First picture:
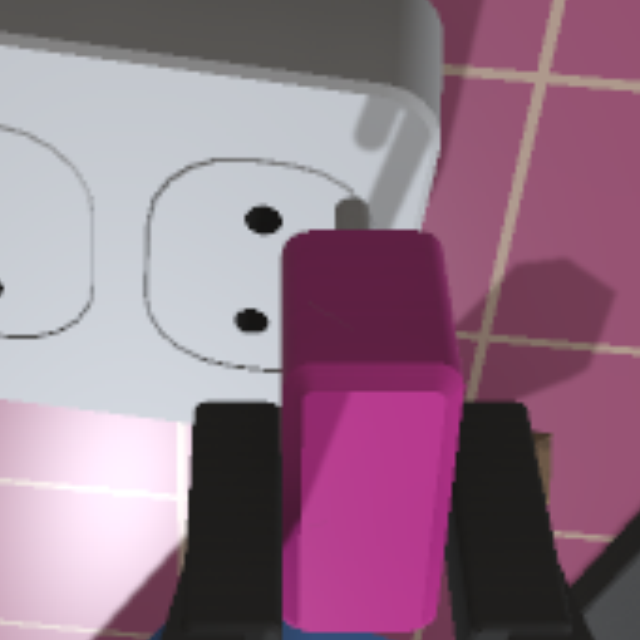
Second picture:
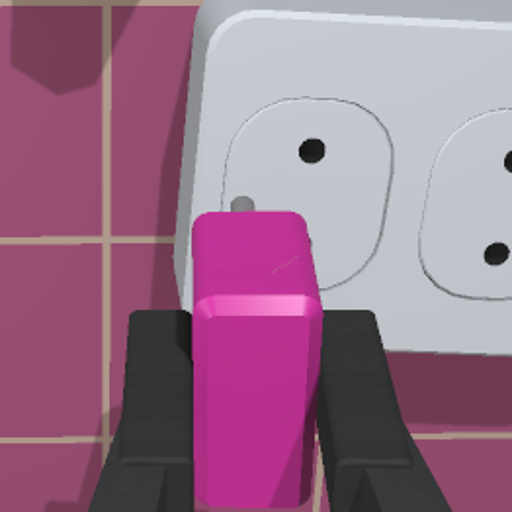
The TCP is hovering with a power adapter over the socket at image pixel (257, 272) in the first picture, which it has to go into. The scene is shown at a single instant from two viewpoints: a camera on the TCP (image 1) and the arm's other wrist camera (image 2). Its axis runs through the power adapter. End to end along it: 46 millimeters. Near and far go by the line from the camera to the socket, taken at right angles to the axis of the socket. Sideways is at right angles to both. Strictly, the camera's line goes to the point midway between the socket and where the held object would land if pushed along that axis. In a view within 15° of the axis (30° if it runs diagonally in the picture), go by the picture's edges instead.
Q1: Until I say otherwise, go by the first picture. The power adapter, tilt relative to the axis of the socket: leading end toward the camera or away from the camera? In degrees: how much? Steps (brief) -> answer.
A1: If it were straight, the power adapter would be seen about 42° from end-on
It's seen about 35° from end-on
Its rear end leans 42 - 35 = 7° toward the camera, so its leading end points away from the camera
=> 7 deg away
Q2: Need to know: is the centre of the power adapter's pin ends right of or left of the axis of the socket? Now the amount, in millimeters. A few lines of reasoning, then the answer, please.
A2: Leading end at [348, 271], socket at [257, 272]
Gap along the axis ≈ 6.2 mm
Pushed straight in, it lands at [351, 239]
Its miss has a component of 89.9 px right
Scale that way ≈ 7.35 px/mm
Offset = 89.9 / 7.35 = 12.2 mm
=> 12.2 mm right
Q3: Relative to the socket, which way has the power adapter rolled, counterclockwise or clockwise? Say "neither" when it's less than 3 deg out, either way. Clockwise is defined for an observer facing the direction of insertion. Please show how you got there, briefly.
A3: Across its leading end, its midline runs from [332, 271] to [364, 271]
Matched to the socket, that would run from [333, 269] to [364, 272]
So it's rolled about 6° counterclockwise
=> Counterclockwise
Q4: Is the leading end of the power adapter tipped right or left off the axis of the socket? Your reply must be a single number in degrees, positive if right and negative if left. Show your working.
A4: Leading end at [348, 271]
30 mm back along its center line: [359, 422]
If it were straight, that would be at [335, 443]
The difference has a component of 20.6 px right
At about 8.57 px/mm, that's 20.6 / 8.57 = 2.4 mm
Its rear end leans asin(2.4 / 30) = 5° that way, so its leading end points left
=> -5
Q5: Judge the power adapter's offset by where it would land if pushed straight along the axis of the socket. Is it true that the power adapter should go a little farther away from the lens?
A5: Yes
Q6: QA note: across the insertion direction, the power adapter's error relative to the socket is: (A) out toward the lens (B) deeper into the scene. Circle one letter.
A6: A
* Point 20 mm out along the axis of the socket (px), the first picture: [242, 377]
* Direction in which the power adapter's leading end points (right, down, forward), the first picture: [0.00, -0.68, 0.73]
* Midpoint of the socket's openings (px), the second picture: [305, 199]
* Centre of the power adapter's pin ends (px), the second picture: [241, 250]
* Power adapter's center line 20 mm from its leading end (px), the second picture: [246, 313]
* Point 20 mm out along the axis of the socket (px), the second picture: [327, 243]
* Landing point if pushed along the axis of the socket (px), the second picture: [237, 236]
